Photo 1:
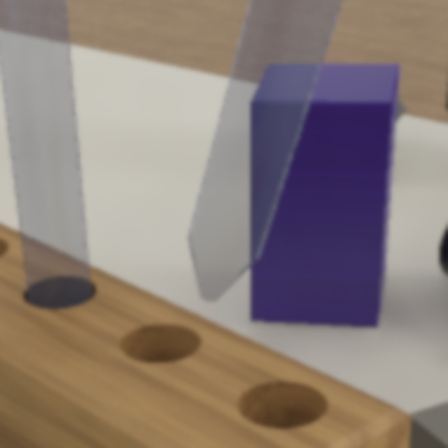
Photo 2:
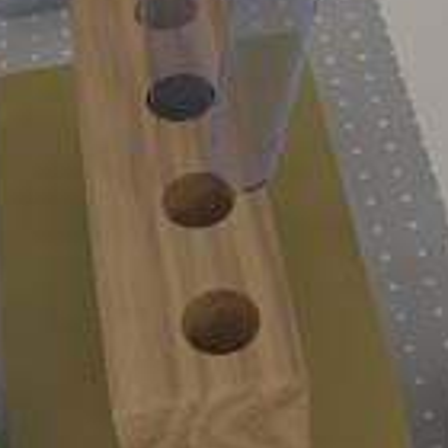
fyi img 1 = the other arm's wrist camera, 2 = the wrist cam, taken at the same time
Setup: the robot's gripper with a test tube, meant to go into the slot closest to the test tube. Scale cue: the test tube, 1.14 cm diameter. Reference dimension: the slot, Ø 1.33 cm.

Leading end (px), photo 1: [208, 296]
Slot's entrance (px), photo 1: [160, 343]
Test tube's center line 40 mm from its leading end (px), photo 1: [277, 63]
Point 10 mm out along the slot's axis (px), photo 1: [157, 287]
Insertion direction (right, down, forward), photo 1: [0.08, 0.82, 0.57]
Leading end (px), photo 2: [235, 187]
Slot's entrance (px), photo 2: [198, 200]
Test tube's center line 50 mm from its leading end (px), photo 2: [266, 35]
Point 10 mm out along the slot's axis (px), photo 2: [195, 162]
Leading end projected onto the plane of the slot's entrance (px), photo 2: [237, 216]
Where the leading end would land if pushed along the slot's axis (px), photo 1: [209, 339]
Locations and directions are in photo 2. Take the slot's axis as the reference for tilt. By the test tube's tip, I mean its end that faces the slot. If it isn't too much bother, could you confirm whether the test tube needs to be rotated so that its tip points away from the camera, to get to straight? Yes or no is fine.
No
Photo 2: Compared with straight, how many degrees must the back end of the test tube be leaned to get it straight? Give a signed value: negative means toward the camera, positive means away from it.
+17°
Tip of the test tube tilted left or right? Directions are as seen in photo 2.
Left
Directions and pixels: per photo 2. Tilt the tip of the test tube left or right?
Right
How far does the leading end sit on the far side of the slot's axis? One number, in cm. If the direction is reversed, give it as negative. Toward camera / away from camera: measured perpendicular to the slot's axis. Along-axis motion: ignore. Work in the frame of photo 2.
-0.45
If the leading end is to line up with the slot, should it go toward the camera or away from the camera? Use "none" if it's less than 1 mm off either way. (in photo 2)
Away
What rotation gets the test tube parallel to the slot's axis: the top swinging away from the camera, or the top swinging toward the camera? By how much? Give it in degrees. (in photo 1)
Away, 11°
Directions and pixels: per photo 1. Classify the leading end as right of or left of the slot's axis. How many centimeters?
Right, 0.80 cm
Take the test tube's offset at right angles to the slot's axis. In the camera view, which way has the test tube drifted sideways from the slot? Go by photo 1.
To the right
